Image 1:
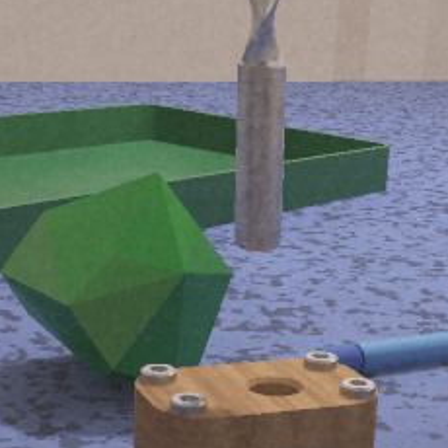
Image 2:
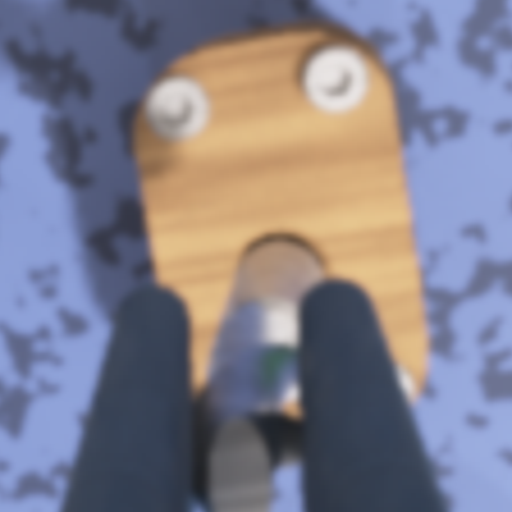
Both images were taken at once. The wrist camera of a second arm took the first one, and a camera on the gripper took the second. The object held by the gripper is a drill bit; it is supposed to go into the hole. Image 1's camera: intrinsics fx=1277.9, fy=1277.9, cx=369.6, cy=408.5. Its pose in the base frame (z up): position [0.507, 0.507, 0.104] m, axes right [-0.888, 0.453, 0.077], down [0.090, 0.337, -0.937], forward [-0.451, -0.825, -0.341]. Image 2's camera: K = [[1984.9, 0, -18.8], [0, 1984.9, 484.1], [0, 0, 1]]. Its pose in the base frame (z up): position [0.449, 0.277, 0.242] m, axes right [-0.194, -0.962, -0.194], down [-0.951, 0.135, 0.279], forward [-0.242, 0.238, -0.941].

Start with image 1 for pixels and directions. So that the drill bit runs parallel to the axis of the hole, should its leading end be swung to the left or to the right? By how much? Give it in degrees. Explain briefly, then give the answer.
Leading end at (257, 246)
30 mm back along its center line: (261, 80)
If it were straight, that would be at (265, 80)
The difference has a component of 4.0 px to the left
At about 5.67 px/mm, that's 4.0 / 5.67 = 0.7 mm
Its rear end leans asin(0.7 / 30) = 1° that way, so its leading end points to the right
Answer: left, 1°

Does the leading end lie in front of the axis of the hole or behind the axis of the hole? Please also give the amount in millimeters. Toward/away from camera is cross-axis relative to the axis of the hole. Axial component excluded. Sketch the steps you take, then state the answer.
Leading end at (257, 246), hole at (274, 386)
Gap along the axis ≈ 27.0 mm
Pushed straight in, it lands at (250, 384)
Its miss has a component of 0.6 px away from the viewer
Scale that way ≈ 1.71 px/mm
Offset = 0.6 / 1.71 = 0.4 mm
Answer: behind, 0.4 mm
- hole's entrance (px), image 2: (278, 276)
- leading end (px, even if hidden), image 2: (278, 283)
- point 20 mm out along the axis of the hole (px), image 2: (268, 312)
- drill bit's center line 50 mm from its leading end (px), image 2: (257, 396)
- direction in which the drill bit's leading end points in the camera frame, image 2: [0.17, -0.26, 0.95]
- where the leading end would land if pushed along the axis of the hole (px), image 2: (291, 238)

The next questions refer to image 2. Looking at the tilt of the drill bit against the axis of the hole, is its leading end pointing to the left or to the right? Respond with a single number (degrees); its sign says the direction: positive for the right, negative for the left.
-1
